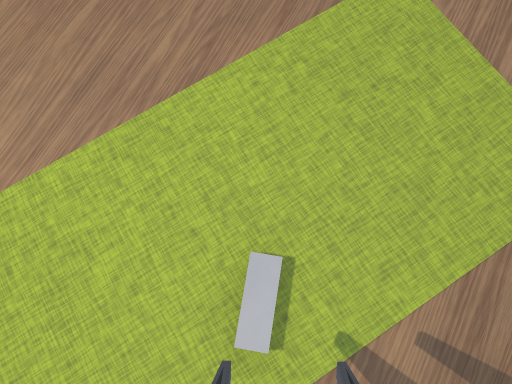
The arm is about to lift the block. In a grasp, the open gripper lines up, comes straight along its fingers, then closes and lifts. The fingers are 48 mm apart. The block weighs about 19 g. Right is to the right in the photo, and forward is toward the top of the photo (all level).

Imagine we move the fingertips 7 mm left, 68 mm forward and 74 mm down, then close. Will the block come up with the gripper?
No.

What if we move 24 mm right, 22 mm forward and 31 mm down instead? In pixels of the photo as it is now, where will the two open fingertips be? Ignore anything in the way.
(278, 311) and (364, 312)

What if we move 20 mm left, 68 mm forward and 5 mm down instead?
(196, 223) and (288, 223)

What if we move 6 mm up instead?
(229, 371) and (339, 372)

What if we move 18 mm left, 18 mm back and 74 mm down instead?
(212, 370) and (286, 371)
